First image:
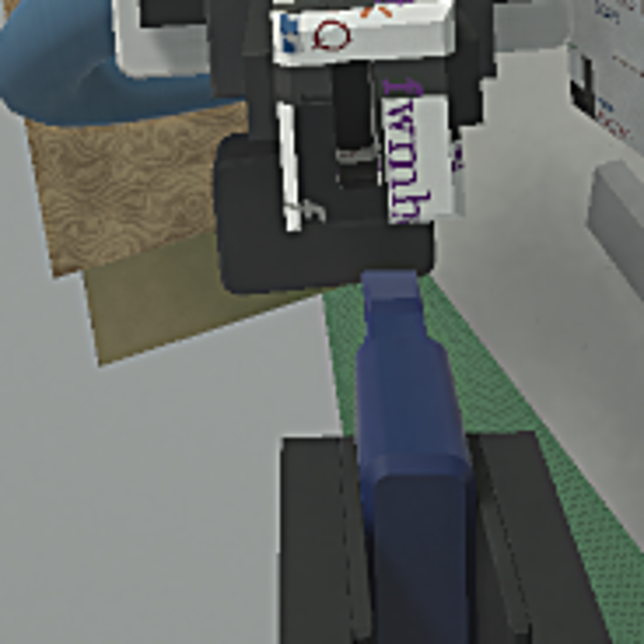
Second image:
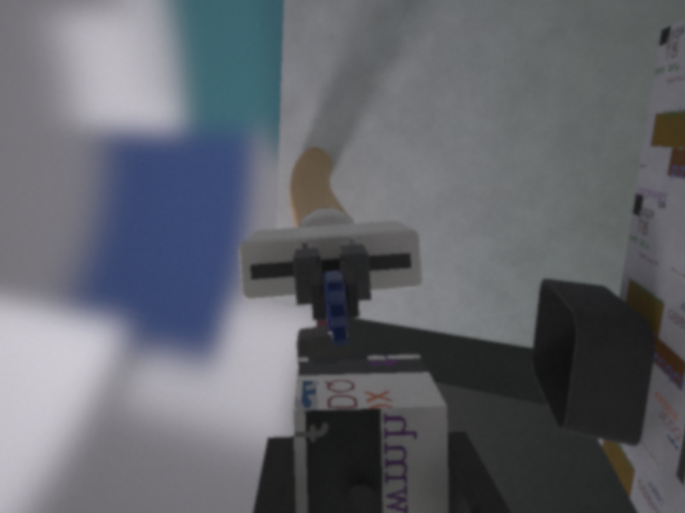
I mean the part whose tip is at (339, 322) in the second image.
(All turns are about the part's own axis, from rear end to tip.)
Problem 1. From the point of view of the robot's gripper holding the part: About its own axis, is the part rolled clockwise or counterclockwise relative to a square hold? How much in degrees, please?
0°
